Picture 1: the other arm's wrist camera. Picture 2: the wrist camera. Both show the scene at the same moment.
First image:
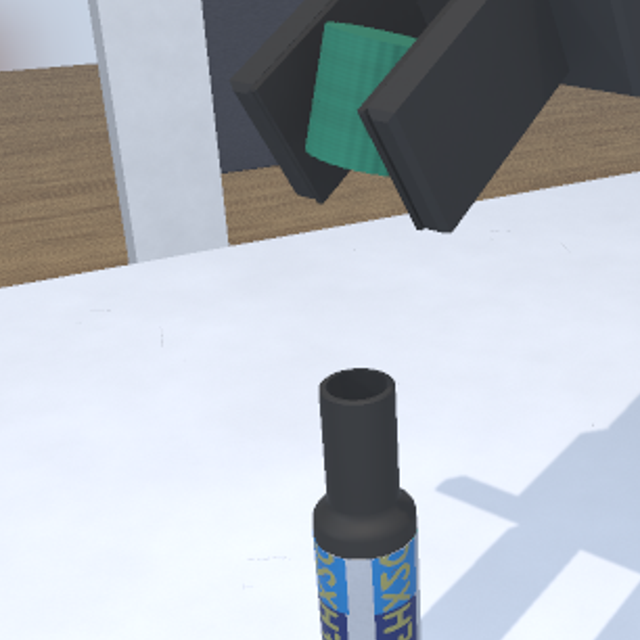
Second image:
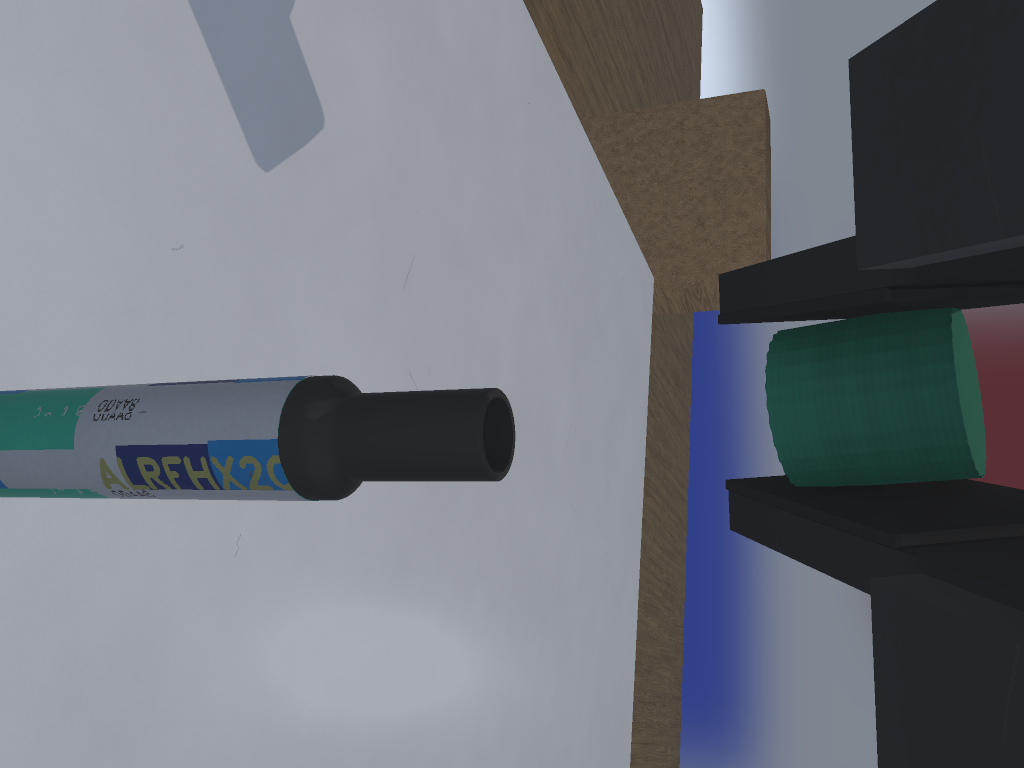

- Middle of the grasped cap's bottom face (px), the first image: [367, 160]
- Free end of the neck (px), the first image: [357, 384]
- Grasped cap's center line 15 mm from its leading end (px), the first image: [387, 50]
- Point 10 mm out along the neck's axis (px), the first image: [353, 324]
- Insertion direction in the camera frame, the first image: [-0.03, 0.90, 0.44]
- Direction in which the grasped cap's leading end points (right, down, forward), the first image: [-0.23, 0.92, 0.31]
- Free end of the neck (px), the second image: [498, 434]
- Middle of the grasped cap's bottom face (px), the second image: [792, 409]
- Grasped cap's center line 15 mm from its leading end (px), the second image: [949, 390]
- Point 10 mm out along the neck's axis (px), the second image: [577, 433]
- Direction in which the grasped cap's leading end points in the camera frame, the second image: [-0.82, 0.13, 0.55]
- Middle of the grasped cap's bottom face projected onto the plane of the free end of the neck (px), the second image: [490, 417]
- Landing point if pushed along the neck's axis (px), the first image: [378, 383]
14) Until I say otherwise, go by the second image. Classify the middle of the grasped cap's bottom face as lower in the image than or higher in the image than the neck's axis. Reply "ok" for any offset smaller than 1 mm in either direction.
Higher
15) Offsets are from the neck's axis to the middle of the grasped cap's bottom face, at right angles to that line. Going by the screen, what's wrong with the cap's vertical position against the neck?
It's high
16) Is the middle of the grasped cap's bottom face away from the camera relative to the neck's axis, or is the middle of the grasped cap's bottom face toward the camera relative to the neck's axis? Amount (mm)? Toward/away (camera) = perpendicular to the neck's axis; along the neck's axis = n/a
Toward, 2 mm
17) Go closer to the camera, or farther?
Farther.
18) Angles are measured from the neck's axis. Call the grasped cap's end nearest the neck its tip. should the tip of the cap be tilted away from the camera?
no
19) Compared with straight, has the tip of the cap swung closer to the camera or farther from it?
farther
